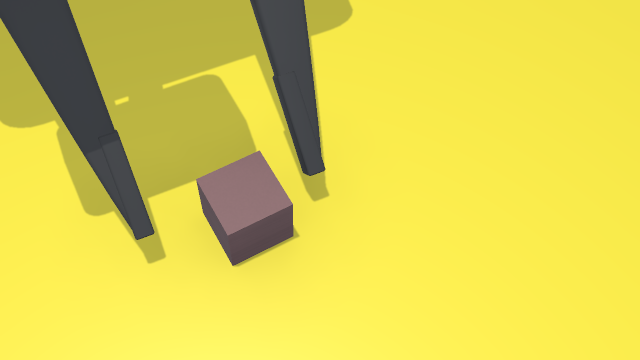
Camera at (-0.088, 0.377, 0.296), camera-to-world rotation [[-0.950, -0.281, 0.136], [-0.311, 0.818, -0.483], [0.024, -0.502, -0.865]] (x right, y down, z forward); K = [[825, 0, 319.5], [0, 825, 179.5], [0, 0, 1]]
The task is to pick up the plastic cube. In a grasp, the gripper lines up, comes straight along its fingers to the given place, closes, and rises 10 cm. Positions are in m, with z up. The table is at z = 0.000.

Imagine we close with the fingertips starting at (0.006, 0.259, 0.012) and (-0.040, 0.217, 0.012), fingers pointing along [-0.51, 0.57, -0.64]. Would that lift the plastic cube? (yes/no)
yes
